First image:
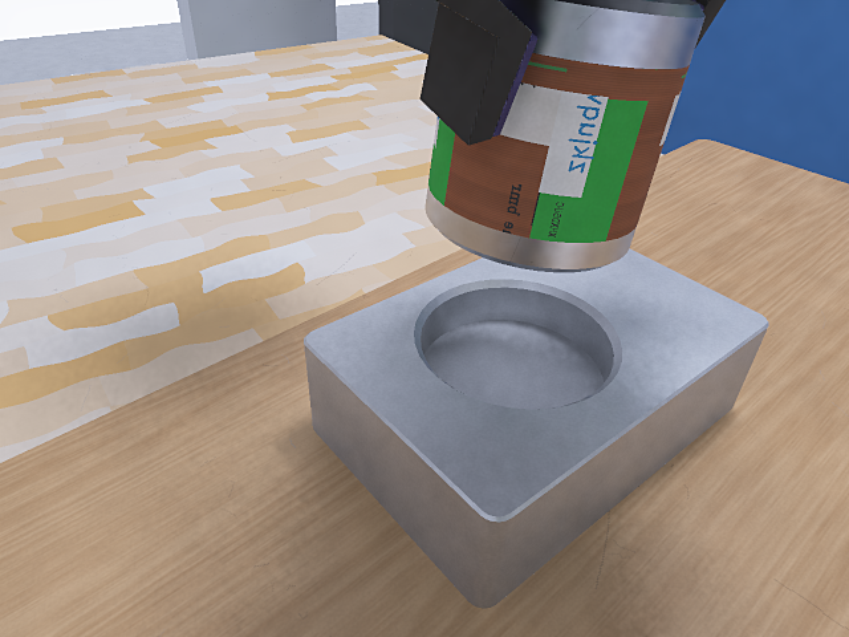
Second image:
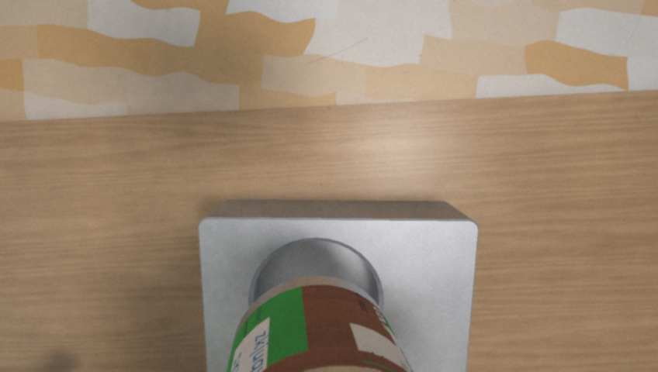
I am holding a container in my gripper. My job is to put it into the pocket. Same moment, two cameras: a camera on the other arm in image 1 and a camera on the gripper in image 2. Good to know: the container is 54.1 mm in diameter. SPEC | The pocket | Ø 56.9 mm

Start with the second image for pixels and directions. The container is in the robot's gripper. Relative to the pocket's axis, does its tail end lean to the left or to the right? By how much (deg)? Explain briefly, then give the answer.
Leading end at [312, 346]
10 mm back along its center line: [315, 365]
If it were straight, that would be at [311, 365]
The difference has a component of 4.1 px to the right
At about 3.11 px/mm, that's 4.1 / 3.11 = 1.3 mm
Its tail end leans asin(1.3 / 10) = 7° that way, so its leading end points to the left
So: right, 7 degrees
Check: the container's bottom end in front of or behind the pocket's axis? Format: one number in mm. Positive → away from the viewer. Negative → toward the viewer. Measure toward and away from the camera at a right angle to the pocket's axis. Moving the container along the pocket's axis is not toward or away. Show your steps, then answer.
The second image: leading end at [312, 346], pocket at [316, 302]
The first image: leading end at [525, 227], pocket at [516, 335]
Let g be the gap along the axis, d the offset away from the second image's camera, and s the offset to the right in the second image
s ≈ -0.1 mm
In the second image it looks 14.5 mm out along the axis: 0.48 g + 0.88 d = 14.5
In the first image it looks 28.7 mm out along the axis: 0.79 g - 0.42 d + 0.45 s = 28.7
Solving: g = 35.0 mm, d = -2.6 mm
So: -2.6
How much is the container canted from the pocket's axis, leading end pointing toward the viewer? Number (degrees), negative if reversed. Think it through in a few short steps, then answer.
Leading end at [312, 346]
10 mm back along its center line: [315, 365]
If it were straight, that would be at [311, 365]
The difference has a component of 0.4 px toward the viewer
At about 2.77 px/mm, that's 0.4 / 2.77 = 0.1 mm
Its tail end leans asin(0.1 / 10) = 1° that way, so its leading end points away from the viewer
So: -1
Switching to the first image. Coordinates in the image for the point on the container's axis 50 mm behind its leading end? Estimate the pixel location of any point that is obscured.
[571, 22]
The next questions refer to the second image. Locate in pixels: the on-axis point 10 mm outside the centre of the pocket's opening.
[315, 314]
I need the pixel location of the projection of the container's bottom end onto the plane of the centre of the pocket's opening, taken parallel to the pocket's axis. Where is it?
[316, 297]
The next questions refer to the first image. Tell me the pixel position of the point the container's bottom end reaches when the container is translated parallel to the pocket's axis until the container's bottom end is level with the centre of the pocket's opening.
[510, 331]
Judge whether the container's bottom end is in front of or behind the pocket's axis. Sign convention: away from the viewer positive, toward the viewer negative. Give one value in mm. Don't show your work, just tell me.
1.8
